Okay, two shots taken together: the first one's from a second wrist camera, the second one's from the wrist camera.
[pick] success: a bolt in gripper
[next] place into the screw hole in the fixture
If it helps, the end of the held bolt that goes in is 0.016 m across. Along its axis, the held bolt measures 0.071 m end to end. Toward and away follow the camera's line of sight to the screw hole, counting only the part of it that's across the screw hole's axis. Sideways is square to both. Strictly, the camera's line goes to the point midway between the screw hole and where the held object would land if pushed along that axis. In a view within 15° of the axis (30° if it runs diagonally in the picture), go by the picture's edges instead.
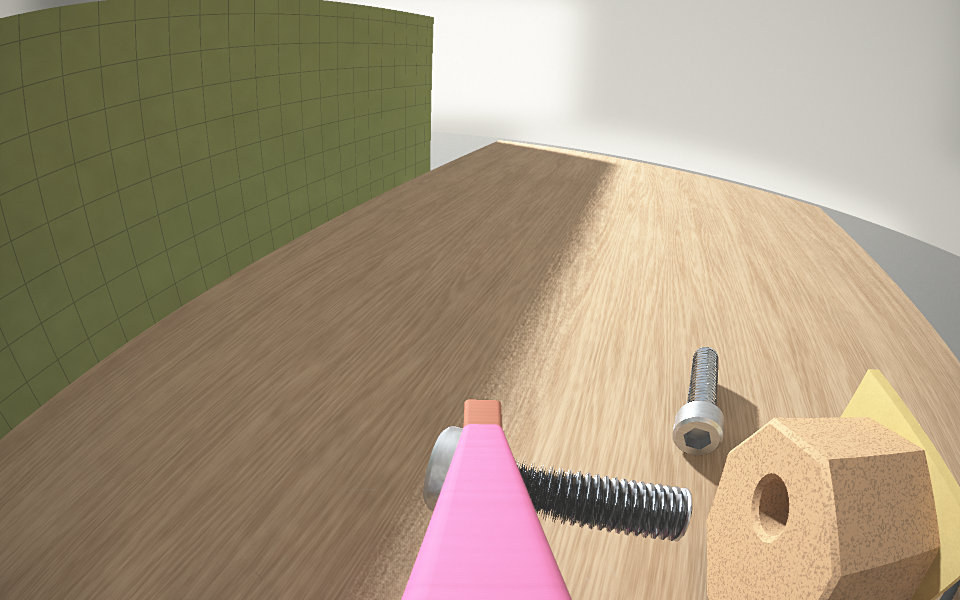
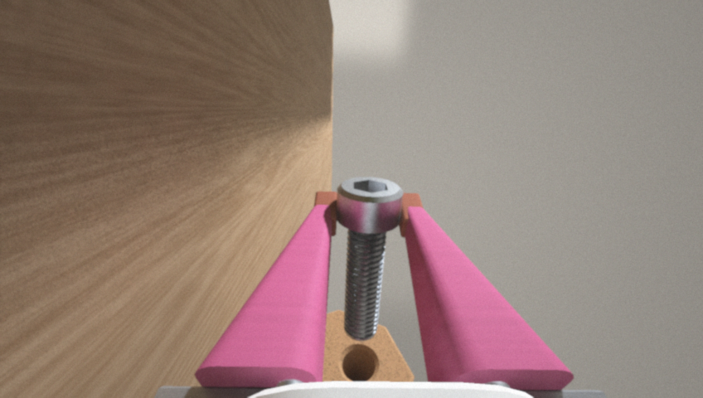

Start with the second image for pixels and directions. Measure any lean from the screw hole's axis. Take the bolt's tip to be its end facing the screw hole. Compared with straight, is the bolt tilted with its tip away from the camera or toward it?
It's tilted with its tip toward the camera.

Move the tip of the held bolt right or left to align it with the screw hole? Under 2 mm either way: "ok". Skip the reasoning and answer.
ok

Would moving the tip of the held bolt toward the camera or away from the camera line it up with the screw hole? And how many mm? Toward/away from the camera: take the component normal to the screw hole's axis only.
away, 1 mm

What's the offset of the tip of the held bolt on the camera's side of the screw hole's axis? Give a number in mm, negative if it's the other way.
+1
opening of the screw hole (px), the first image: (769, 508)
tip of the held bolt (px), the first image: (682, 514)
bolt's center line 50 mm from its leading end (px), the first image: (508, 484)
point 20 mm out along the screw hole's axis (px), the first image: (712, 511)
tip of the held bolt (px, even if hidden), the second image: (360, 328)
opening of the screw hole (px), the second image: (358, 363)
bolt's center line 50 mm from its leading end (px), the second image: (366, 234)
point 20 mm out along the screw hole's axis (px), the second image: (360, 339)
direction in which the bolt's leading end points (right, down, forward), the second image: [-0.04, 0.92, 0.38]
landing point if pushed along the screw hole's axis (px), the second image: (357, 364)
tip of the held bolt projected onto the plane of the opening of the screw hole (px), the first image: (768, 510)

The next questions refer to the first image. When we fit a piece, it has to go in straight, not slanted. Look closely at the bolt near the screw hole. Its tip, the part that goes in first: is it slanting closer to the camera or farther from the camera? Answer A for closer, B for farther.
A

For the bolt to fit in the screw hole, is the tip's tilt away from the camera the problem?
No
